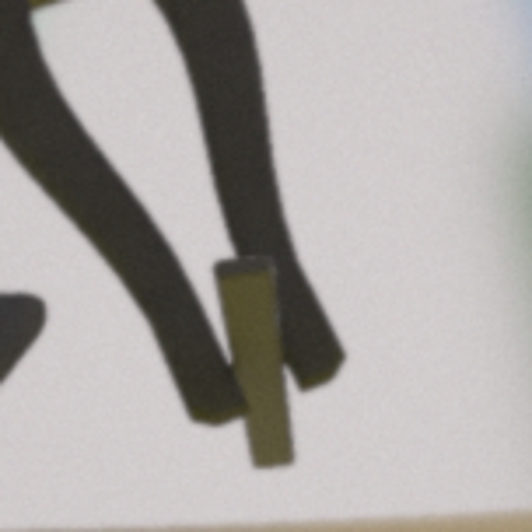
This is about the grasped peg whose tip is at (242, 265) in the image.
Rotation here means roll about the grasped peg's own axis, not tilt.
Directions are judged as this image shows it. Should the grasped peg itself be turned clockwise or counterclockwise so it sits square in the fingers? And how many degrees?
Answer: counterclockwise, 18 degrees

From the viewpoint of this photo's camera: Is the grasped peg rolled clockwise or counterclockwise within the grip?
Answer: clockwise
